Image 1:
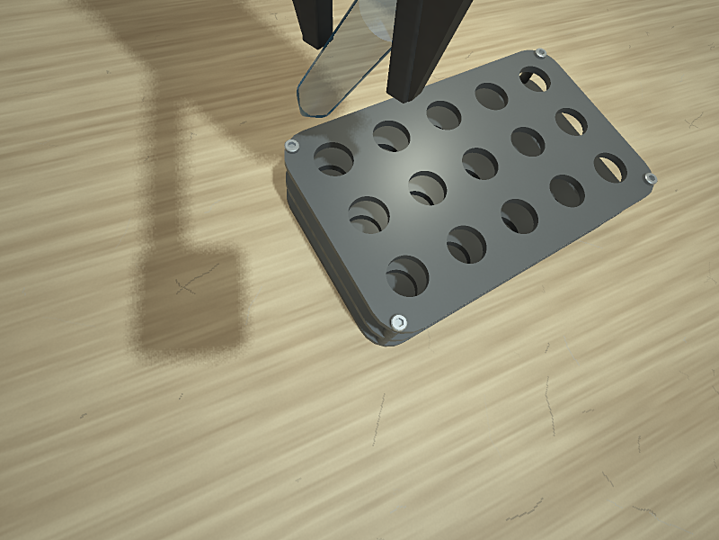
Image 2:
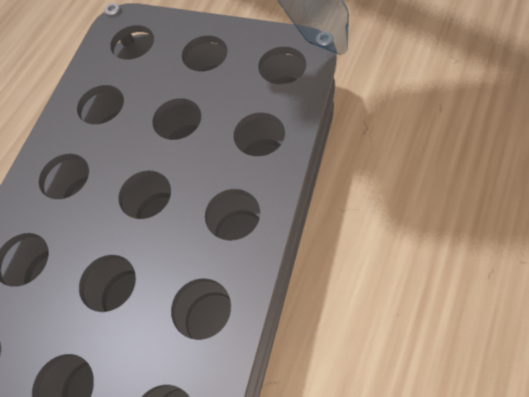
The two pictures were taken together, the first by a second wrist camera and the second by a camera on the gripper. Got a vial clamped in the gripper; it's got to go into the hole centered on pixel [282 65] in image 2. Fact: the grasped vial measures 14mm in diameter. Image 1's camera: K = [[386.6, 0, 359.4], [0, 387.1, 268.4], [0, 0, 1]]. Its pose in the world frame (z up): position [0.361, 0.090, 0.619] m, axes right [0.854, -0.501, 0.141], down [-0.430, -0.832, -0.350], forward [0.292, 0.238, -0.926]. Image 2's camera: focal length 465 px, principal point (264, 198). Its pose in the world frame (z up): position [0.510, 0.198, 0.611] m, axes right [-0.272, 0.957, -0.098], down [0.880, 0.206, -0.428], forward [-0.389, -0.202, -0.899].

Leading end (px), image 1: (304, 112)
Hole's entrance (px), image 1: (333, 158)
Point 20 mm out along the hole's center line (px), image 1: (338, 121)
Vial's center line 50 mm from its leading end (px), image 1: (367, 34)
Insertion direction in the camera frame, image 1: [-0.14, 0.35, 0.93]
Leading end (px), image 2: (342, 49)
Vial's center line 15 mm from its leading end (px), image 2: (321, 16)
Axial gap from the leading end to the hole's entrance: 0.007 m
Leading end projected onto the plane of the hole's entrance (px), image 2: (341, 66)
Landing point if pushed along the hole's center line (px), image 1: (304, 125)
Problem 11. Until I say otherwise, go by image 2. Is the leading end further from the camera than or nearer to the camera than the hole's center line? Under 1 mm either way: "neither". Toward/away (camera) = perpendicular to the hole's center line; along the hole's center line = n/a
Nearer
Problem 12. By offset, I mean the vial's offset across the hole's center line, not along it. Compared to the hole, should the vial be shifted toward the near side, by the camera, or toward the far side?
Toward the far side, 1 mm.
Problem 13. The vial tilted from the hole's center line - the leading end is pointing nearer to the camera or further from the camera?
Further
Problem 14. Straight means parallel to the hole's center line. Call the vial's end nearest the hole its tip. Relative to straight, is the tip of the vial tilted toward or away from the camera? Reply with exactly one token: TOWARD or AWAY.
AWAY
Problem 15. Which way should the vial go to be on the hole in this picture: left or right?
left
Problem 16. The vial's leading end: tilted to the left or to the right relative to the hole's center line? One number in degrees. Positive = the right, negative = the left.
+25
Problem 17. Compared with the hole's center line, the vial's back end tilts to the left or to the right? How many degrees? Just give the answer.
Left, 25°
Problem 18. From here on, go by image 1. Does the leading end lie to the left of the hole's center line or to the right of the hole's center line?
Left
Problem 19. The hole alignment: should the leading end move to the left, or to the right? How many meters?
Right, 0.012 m
